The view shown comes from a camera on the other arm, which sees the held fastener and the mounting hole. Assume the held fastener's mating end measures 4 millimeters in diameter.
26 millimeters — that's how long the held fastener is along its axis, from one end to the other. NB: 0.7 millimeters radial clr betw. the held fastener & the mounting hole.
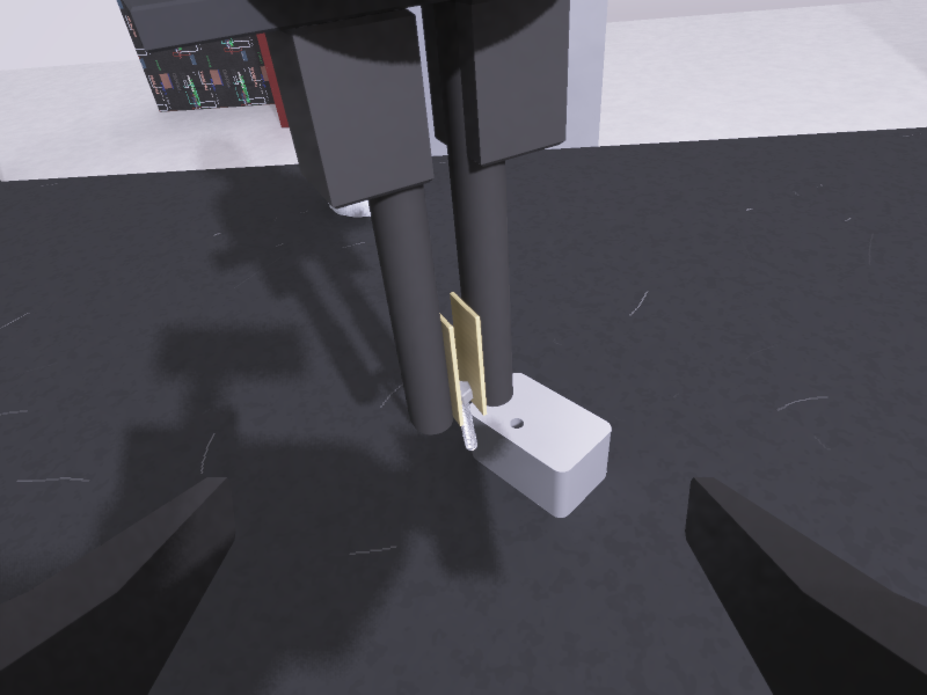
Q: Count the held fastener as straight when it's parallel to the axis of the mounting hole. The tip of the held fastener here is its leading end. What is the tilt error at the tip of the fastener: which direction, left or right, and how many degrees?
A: Right, 4°

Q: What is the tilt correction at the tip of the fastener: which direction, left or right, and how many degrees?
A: Left, 4°

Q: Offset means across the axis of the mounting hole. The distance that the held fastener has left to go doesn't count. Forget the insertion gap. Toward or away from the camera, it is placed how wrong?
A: Too much toward the camera

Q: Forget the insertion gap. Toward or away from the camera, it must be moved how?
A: Away from the camera

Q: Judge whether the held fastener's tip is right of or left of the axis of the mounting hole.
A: Left

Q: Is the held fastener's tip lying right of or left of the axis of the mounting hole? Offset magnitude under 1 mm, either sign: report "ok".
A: Left
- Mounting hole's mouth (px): (516, 423)
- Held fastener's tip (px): (471, 445)
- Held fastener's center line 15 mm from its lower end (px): (464, 414)
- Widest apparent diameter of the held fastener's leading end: 12 px
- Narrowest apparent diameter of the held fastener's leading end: 9 px
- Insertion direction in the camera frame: [0.08, 0.78, 0.62]
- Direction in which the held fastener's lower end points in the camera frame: [0.15, 0.75, 0.64]
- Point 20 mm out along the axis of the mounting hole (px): (515, 383)
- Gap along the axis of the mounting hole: 17.7 mm
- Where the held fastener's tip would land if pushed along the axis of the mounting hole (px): (475, 481)
